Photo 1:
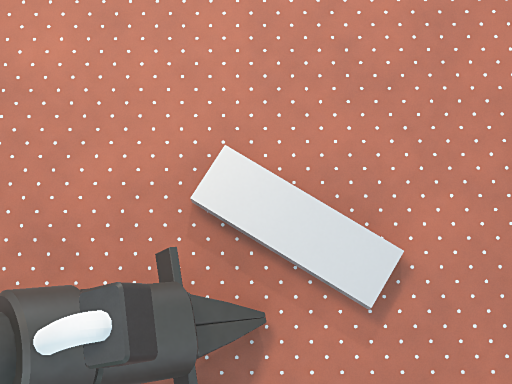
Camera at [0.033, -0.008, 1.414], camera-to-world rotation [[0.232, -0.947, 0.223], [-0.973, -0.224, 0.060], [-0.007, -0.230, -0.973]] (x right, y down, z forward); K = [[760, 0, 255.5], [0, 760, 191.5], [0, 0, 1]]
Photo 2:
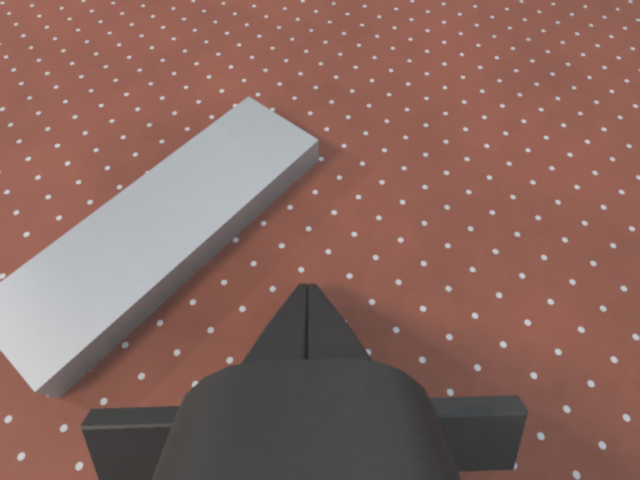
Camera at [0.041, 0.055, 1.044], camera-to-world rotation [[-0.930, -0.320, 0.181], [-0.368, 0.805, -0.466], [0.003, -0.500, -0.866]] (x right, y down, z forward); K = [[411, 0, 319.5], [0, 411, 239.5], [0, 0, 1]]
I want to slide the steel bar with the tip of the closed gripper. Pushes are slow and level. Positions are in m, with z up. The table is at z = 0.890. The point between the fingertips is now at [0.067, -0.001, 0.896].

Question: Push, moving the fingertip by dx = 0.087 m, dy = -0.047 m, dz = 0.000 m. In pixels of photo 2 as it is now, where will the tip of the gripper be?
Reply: [176, 147]

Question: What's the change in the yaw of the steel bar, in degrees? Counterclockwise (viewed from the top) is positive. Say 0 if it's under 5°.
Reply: 38
